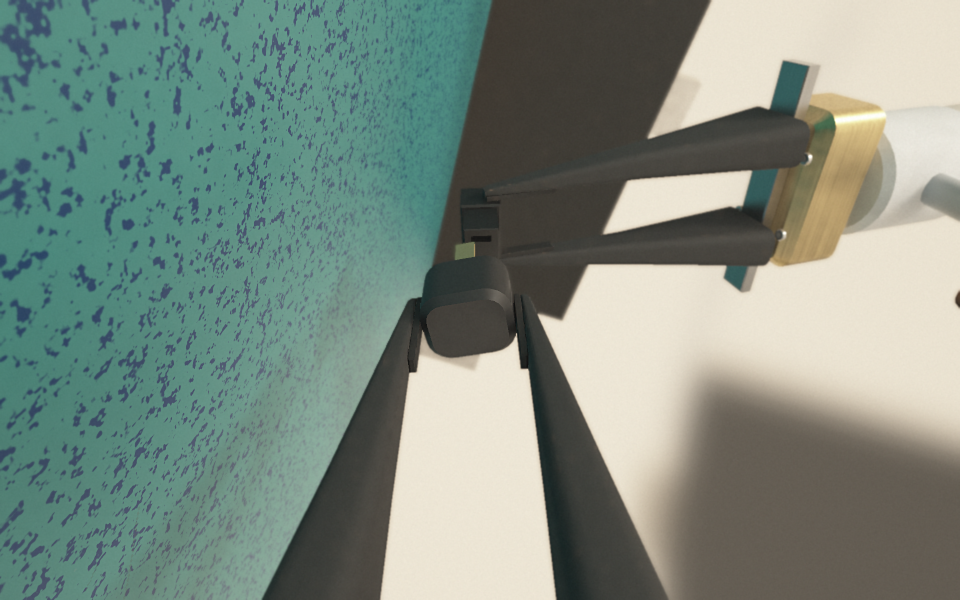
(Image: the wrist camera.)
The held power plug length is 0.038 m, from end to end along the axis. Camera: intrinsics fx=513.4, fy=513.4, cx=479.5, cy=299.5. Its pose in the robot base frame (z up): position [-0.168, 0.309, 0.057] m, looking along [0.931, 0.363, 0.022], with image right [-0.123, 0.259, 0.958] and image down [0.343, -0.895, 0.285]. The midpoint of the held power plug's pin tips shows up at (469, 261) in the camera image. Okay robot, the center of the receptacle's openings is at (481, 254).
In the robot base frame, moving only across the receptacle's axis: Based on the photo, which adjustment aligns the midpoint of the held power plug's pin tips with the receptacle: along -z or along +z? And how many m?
+z, 0.005 m

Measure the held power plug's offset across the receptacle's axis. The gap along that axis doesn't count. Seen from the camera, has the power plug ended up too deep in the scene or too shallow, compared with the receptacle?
Too shallow

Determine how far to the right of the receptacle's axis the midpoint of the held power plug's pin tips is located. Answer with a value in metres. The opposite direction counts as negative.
-0.004

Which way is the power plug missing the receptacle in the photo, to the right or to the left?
It's missing it to the left.

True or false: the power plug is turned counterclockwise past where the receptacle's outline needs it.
True

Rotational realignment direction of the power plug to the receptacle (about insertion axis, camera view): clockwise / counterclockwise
clockwise

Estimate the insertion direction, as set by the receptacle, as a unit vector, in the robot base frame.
[0.58, 0.80, -0.15]

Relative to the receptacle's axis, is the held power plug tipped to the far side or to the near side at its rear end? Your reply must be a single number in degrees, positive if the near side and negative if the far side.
0

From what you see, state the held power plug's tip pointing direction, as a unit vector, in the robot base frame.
[0.58, 0.80, -0.15]

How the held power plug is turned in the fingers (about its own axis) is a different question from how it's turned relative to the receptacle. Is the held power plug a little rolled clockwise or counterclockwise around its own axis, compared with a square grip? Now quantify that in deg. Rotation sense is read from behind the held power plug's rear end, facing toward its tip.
counterclockwise, 9 deg

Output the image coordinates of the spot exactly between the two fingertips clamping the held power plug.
(468, 301)

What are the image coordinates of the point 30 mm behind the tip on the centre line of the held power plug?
(468, 312)

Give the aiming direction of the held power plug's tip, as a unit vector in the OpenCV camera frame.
[-0.01, -0.56, 0.83]

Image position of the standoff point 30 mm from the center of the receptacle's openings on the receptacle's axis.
(483, 301)

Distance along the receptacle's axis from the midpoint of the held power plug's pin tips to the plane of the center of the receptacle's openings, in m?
0.010 m

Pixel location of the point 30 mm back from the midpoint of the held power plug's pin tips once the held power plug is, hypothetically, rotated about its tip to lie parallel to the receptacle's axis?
(468, 312)

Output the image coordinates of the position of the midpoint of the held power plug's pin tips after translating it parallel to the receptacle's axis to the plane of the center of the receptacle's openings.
(469, 247)
